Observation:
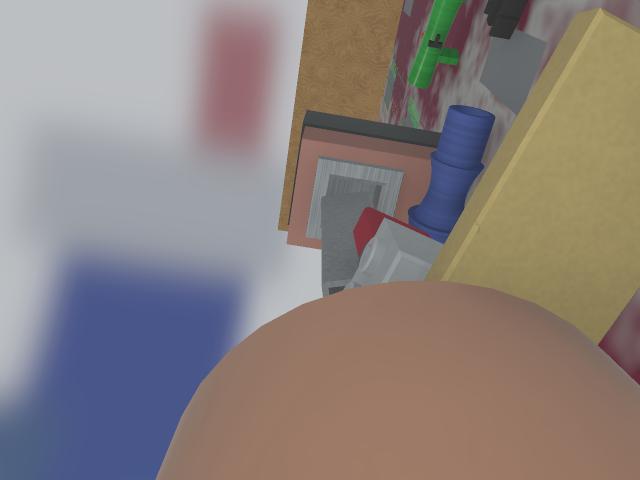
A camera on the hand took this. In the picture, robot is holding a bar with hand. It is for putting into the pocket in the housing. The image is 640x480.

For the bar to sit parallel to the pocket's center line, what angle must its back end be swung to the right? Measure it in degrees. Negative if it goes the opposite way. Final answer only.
-2
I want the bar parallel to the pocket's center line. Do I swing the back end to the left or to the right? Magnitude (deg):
left, 2 degrees
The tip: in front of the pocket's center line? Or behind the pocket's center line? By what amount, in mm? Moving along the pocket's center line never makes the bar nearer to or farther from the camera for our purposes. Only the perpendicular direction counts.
behind, 3 mm
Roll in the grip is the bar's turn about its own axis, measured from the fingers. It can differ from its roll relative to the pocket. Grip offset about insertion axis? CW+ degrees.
-32°
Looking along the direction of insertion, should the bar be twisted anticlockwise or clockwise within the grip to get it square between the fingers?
clockwise
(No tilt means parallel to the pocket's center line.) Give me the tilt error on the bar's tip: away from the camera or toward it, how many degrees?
Away from the camera, 6°
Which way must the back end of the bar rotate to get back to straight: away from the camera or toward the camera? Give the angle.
Away from the camera, 6°
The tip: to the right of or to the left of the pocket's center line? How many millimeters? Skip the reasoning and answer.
left, 3 mm
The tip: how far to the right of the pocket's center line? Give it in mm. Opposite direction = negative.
-3
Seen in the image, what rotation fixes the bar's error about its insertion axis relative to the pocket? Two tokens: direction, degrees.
clockwise 16
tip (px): (347,216)
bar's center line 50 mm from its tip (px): (355,258)
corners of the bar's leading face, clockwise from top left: (320,196), (368,190), (372,236), (326,241)
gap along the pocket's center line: 4 mm
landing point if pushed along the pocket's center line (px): (346,213)
